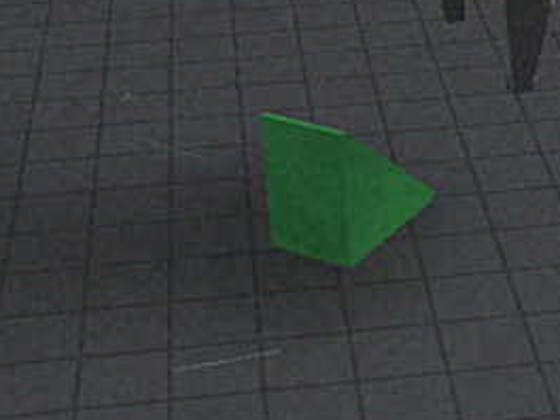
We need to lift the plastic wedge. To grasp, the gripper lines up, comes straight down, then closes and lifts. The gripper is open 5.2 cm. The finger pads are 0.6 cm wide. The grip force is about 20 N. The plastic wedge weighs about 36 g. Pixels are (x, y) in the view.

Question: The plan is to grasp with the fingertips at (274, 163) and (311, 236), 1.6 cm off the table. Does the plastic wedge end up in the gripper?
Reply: No
